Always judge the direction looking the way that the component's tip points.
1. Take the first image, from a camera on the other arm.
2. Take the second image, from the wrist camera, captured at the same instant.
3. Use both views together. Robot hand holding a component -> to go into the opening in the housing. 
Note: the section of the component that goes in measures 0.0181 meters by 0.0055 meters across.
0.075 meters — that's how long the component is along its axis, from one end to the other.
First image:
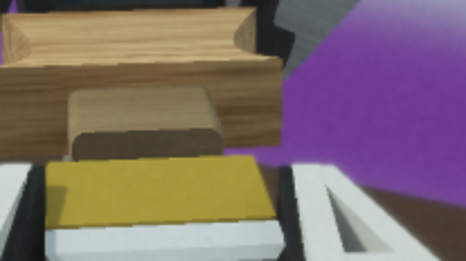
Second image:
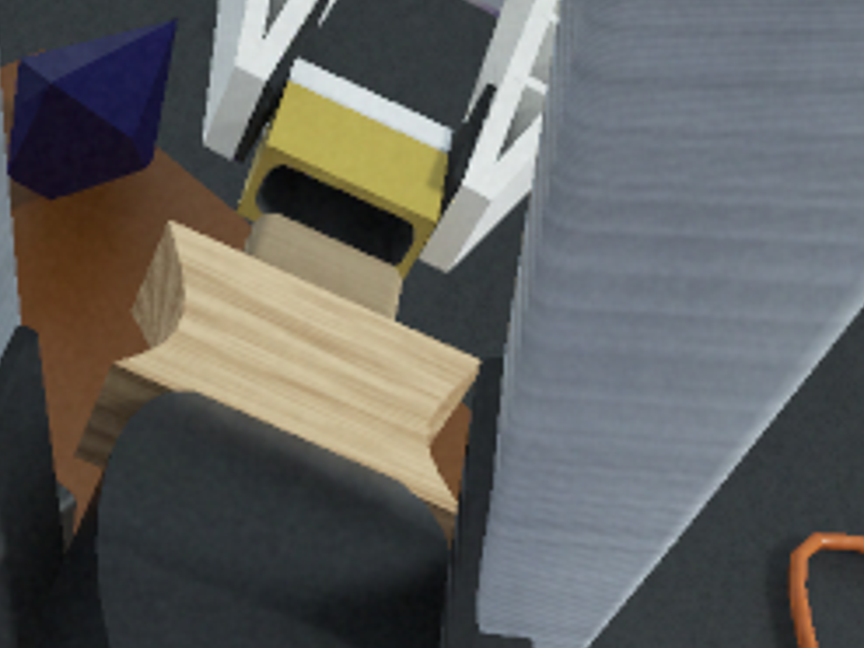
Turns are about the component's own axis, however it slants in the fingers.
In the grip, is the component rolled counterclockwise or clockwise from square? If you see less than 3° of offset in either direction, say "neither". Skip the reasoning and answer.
clockwise

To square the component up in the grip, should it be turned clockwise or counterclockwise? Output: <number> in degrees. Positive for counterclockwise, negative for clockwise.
+23
